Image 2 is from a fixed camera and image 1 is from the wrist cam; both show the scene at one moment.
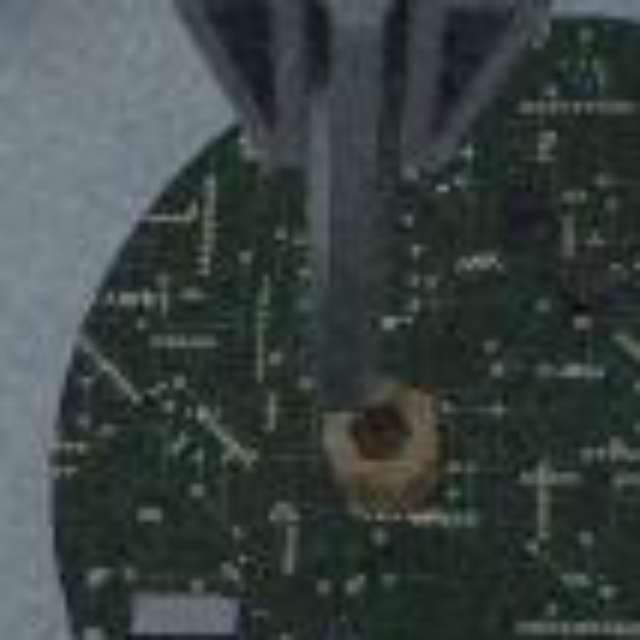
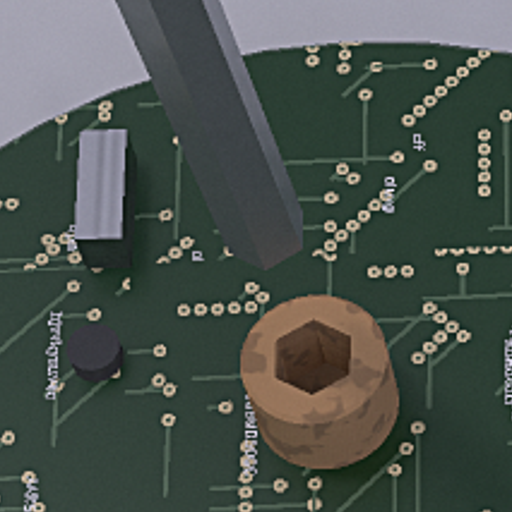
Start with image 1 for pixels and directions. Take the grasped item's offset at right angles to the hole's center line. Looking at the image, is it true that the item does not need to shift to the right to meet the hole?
No
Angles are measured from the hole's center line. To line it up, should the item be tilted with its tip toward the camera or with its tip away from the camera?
Tilt it 2° with its tip toward the camera.
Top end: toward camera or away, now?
toward
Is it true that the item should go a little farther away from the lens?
Yes
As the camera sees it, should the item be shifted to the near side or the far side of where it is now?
the far side
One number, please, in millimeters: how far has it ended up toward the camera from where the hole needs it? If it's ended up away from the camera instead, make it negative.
+0.8 mm
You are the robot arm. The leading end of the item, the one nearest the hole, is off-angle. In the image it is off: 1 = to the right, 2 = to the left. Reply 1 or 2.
2
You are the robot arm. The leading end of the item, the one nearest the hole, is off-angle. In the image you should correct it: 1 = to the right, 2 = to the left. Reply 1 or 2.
1
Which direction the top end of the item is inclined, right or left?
It is inclined to the right.
